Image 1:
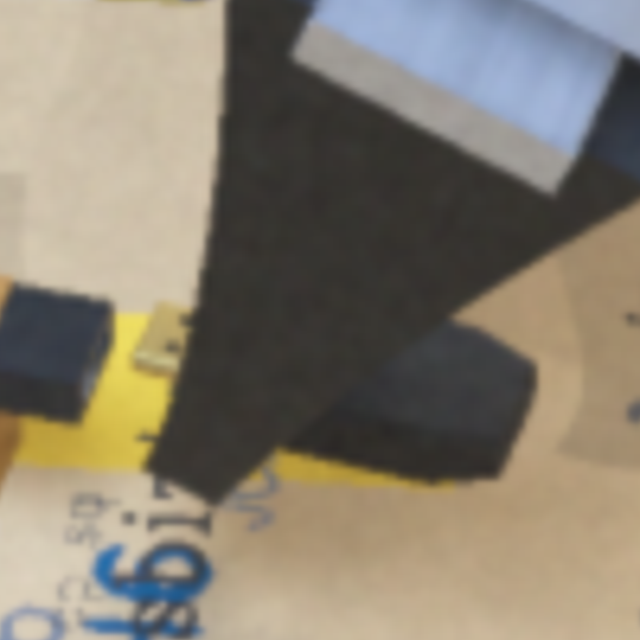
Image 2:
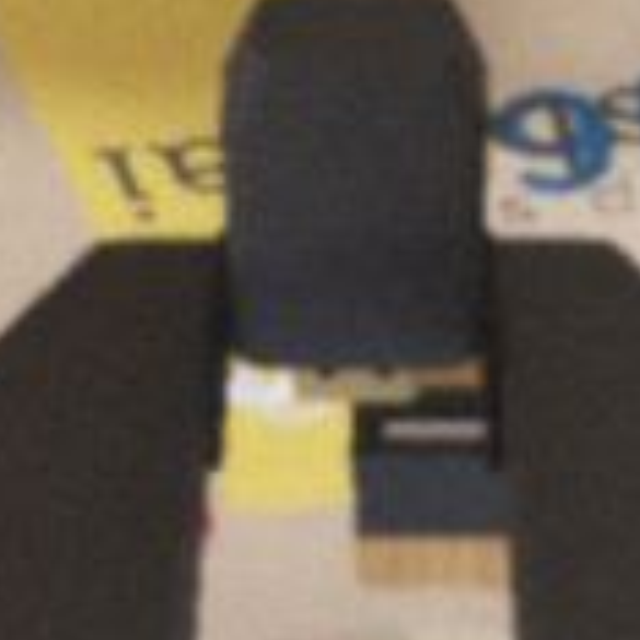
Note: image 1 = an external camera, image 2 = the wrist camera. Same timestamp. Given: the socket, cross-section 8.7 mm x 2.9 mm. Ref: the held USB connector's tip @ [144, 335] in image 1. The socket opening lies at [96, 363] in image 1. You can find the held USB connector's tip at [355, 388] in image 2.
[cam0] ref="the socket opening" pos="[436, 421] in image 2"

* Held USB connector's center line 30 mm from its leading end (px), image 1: [456, 406]
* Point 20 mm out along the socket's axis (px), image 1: [308, 402]
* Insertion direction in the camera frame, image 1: [-0.96, -0.20, 0.21]
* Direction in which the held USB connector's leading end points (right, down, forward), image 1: [-0.94, -0.24, 0.26]
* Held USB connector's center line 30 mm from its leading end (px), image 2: [355, 91]
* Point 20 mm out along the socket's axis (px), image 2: [421, 234]
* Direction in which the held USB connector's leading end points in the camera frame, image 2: [0.00, 0.69, 0.73]
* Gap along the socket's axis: 3.0 mm
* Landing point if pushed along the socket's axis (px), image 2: [358, 414]
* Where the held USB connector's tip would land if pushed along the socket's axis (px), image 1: [113, 329]
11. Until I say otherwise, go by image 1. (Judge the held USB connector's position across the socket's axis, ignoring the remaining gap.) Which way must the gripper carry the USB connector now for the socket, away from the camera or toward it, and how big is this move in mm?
Toward the camera, 3.9 mm.
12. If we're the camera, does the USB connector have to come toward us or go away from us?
toward us
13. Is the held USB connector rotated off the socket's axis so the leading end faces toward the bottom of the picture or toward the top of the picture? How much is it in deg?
Up, 2°
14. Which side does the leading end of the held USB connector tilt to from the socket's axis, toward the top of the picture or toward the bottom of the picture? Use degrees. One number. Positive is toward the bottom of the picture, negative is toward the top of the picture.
-2
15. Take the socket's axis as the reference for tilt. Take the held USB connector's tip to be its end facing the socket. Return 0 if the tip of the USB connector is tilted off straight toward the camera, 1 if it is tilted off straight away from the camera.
1
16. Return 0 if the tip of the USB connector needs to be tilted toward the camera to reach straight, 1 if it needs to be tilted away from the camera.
0
